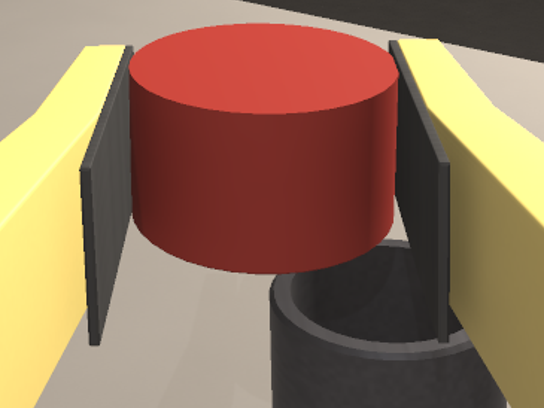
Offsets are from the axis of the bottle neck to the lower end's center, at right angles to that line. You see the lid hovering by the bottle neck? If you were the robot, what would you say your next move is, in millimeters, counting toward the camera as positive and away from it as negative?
+3 mm
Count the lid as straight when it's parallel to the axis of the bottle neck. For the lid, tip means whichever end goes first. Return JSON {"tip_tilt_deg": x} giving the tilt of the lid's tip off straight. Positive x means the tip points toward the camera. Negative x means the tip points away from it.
{"tip_tilt_deg": -2}
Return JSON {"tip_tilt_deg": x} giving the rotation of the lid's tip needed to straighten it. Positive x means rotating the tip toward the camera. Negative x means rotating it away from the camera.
{"tip_tilt_deg": 2}
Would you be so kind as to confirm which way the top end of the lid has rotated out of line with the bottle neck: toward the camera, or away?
Toward
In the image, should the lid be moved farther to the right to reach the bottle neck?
Yes
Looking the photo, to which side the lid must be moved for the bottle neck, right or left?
Right
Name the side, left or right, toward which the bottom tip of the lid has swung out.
left
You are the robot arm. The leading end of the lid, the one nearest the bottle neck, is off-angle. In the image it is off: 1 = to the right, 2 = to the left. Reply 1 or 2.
2
